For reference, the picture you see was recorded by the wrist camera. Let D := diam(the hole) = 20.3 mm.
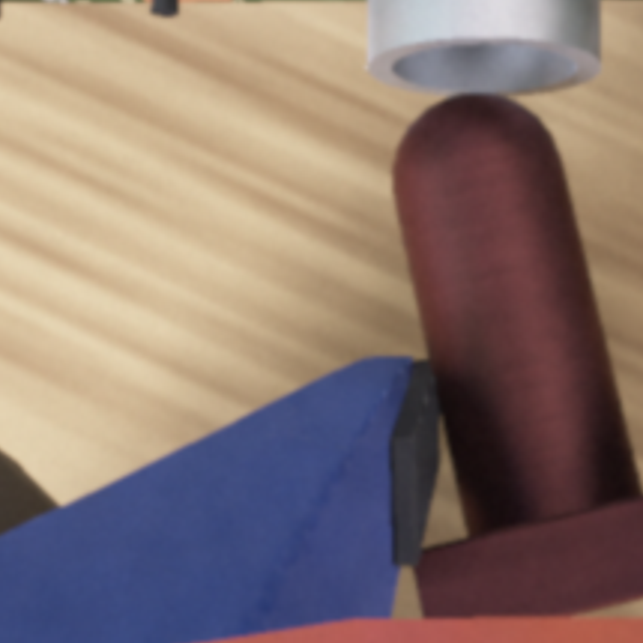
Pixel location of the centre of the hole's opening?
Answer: (484, 69)
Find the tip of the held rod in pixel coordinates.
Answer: (459, 98)
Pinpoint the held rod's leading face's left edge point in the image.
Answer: (442, 101)
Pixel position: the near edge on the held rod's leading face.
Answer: (458, 93)
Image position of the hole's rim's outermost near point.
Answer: (485, 44)
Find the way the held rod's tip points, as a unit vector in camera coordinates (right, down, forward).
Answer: [-0.23, -0.95, 0.23]
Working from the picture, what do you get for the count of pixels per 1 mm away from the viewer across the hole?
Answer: 2.4
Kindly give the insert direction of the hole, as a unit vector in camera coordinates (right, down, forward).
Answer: [-0.01, -0.98, 0.22]
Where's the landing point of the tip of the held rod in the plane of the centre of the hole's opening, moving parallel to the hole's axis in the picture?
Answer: (459, 78)
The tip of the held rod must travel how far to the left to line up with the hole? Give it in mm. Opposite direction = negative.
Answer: -3
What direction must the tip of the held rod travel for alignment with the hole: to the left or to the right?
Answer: Right
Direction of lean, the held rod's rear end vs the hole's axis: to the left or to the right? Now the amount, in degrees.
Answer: 13° right
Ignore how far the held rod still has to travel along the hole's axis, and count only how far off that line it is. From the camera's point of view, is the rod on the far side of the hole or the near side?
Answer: The far side
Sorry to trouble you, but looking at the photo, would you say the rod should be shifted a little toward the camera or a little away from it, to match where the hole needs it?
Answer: toward
